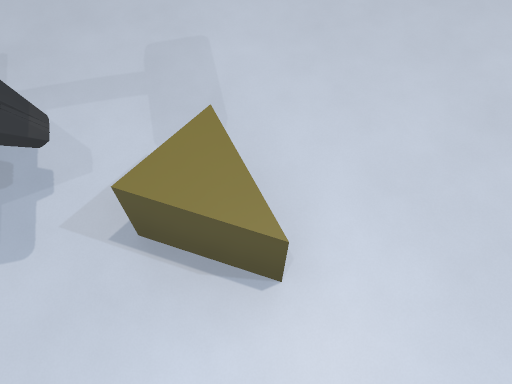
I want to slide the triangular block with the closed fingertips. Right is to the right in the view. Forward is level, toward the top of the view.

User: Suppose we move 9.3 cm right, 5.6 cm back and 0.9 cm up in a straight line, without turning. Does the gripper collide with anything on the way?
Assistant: Yes
